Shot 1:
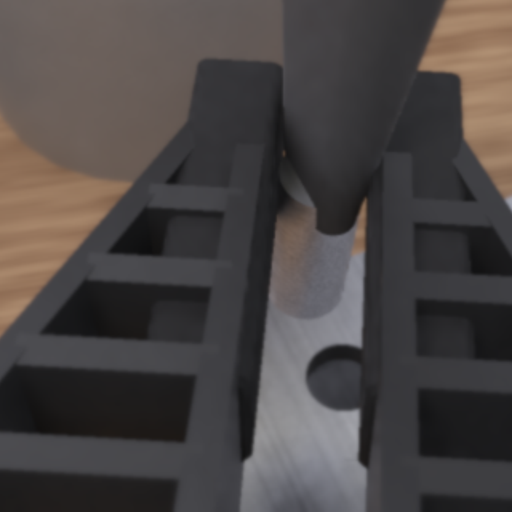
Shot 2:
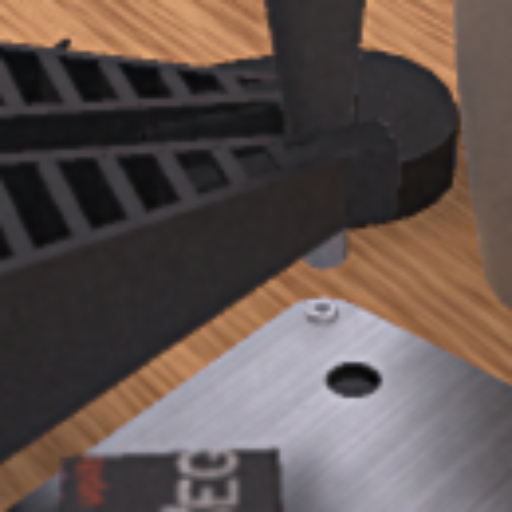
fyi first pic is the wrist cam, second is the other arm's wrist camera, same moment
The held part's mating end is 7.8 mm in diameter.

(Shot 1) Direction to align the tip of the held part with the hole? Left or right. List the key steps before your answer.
Leading end at (304, 287), hole at (343, 376)
Gap along the axis ≈ 22.1 mm
Pushed straight in, it lands at (301, 398)
Its miss has a component of 40.8 px left
Scale that way ≈ 8.73 px/mm
Offset = 40.8 / 8.73 = 4.7 mm
Answer: Right
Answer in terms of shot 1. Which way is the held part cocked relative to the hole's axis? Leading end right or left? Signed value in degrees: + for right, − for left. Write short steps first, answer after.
Leading end at (304, 287)
30 mm back along its center line: (337, 85)
If it were straight, that would be at (310, 71)
The difference has a component of 28.0 px right
At about 12.52 px/mm, that's 28.0 / 12.52 = 2.2 mm
Its tail end leans asin(2.2 / 30) = 4° that way, so its leading end points left
Answer: -4
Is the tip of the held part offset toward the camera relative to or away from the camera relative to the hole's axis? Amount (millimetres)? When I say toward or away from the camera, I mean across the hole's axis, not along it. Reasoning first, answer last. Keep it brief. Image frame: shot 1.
Shot 1: leading end at (304, 287), hole at (343, 376)
Shot 2: leading end at (323, 252), hole at (353, 379)
Let g be the gap along the axis, d the offset away from shot 1's camera, and s the offset to the right in shot 1
s ≈ -4.7 mm
In shot 1 it looks 8.3 mm out along the axis: 0.51 g + 0.86 d + 0.03 s = 8.3
In shot 2 it looks 18.9 mm out along the axis: 0.77 g + 0.25 d - 0.59 s = 18.9
Solving: g = 22.0 mm, d = -3.2 mm
Answer: Toward, 3.2 mm
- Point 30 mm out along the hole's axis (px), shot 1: (356, 215)
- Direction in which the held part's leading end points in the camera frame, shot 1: [-0.11, 0.65, 0.75]
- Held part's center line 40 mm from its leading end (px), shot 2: (318, 22)
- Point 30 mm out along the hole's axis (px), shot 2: (355, 221)
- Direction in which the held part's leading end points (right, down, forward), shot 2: [-0.01, 0.69, 0.73]
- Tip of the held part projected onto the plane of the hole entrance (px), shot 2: (324, 367)
